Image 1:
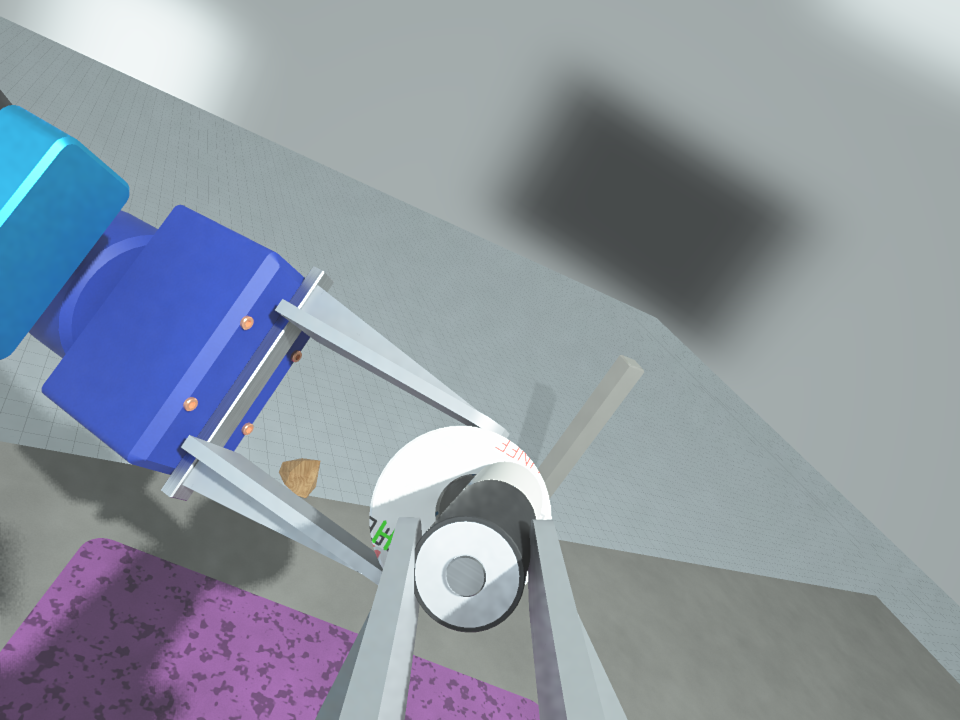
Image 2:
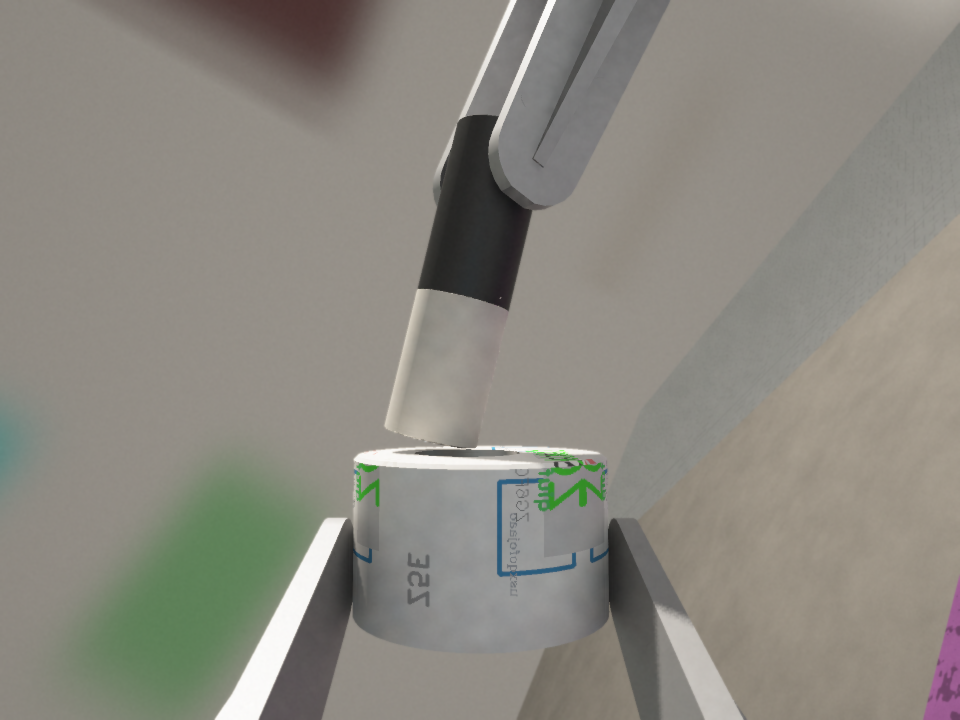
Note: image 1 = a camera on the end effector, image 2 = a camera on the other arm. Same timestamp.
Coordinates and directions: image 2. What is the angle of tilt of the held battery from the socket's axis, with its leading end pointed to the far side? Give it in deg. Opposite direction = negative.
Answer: 3

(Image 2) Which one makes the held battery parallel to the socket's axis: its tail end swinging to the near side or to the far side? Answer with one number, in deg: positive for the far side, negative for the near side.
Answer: 3

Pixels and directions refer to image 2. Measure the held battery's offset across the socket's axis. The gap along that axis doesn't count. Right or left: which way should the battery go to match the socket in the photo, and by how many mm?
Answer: Right, 8.1 mm

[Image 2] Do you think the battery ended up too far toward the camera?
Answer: No

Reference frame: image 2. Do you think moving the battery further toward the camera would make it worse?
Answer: No
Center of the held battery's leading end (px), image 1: (505, 498)
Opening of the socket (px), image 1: (474, 513)
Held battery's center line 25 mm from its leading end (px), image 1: (495, 518)
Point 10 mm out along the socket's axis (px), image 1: (474, 515)
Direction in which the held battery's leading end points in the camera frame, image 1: [0.14, 0.01, 0.99]
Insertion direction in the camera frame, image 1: [-0.01, 0.19, 0.98]
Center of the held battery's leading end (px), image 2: (430, 437)
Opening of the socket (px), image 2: (467, 452)
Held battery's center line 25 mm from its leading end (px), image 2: (456, 328)
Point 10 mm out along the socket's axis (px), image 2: (467, 405)
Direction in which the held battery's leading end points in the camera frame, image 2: [-0.23, 0.97, -0.03]
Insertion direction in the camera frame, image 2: [0.00, 1.00, -0.07]
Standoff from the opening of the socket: 2.9 mm
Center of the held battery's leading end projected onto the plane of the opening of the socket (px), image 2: (430, 451)
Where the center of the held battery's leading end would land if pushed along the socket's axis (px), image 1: (505, 498)

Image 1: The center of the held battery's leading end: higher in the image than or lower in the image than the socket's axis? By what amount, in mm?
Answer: 4.4 mm higher
